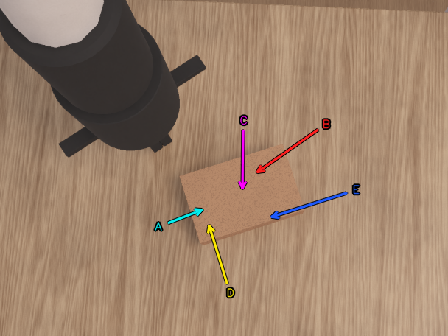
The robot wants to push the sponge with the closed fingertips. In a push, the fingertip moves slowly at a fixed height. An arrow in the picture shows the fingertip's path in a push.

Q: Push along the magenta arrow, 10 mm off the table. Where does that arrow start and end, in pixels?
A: From (243, 130) to (242, 188)

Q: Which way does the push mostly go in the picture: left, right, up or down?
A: down

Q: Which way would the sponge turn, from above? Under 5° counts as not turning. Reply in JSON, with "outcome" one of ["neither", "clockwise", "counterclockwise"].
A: {"outcome": "neither"}
